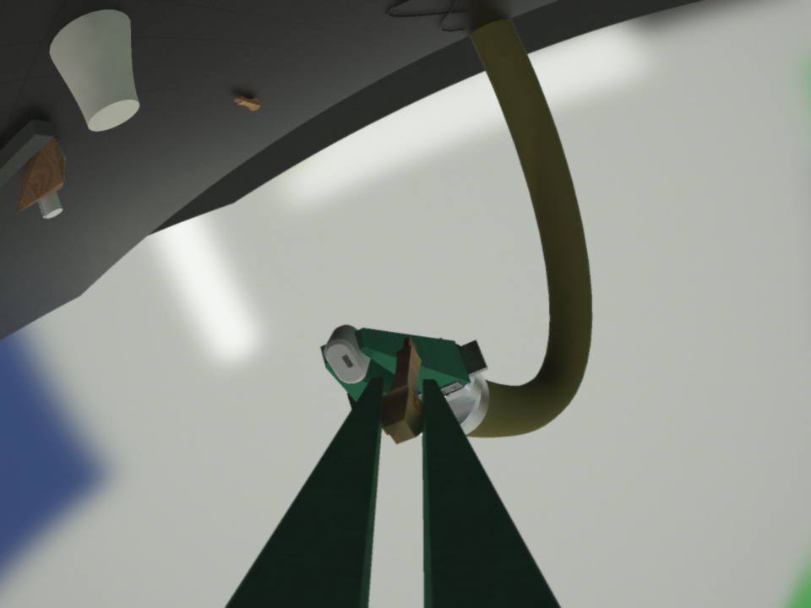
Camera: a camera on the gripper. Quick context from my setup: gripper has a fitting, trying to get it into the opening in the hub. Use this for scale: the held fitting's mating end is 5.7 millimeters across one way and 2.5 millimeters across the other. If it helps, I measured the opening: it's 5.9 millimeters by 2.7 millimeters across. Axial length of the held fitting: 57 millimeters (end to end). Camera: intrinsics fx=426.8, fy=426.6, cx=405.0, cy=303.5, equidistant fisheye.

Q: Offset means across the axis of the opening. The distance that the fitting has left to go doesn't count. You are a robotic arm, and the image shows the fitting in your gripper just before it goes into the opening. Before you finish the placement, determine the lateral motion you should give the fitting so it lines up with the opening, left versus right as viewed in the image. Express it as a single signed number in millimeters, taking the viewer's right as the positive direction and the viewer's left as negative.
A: -22.5 mm

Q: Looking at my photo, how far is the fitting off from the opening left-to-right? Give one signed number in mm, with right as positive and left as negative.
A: +22.5 mm

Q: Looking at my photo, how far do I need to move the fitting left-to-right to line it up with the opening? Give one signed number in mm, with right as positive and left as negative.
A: -22.5 mm

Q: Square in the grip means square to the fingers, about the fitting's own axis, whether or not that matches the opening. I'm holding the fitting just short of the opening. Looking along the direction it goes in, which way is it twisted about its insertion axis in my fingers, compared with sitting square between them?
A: Counterclockwise

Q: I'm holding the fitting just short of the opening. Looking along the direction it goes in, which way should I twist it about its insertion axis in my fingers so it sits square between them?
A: Clockwise

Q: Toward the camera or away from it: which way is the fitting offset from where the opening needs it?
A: Toward
